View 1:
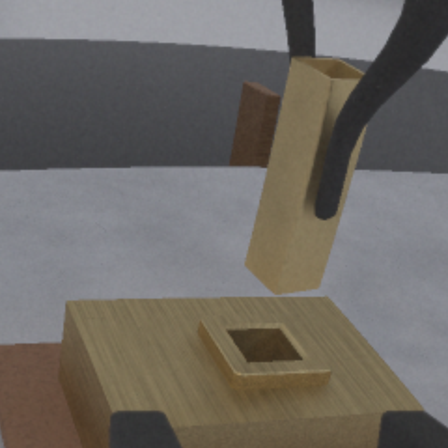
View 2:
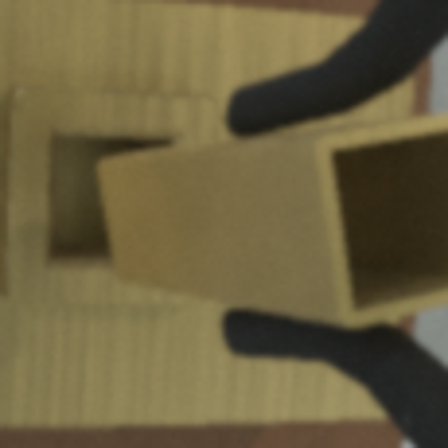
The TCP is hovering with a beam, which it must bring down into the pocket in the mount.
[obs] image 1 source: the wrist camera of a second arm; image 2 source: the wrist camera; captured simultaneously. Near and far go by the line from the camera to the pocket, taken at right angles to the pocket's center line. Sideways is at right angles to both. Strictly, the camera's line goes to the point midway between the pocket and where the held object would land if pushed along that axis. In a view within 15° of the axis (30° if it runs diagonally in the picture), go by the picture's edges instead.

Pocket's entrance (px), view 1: (265, 341)
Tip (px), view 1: (281, 275)
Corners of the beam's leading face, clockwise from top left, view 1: (242, 263), (288, 257), (321, 288), (275, 295)
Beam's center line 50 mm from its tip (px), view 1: (329, 93)
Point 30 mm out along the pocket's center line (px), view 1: (290, 240)
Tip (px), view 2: (166, 211)
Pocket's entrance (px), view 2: (115, 199)
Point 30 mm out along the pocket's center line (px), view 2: (195, 220)
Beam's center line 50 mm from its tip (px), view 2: (373, 216)
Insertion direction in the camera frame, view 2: [-0.18, -0.11, 0.98]
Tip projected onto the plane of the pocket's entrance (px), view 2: (115, 198)
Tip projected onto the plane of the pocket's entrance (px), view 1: (265, 341)

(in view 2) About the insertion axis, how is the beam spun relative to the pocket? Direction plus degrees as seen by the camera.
CCW 11°

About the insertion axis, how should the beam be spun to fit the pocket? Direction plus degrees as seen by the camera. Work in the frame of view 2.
CW 11°

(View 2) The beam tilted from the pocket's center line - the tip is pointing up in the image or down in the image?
Down

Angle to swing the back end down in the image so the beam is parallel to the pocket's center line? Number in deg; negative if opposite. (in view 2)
5

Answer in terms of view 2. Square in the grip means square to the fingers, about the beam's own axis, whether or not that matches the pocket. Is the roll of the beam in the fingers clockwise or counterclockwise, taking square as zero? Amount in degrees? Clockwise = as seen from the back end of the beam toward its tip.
Counterclockwise, 13°
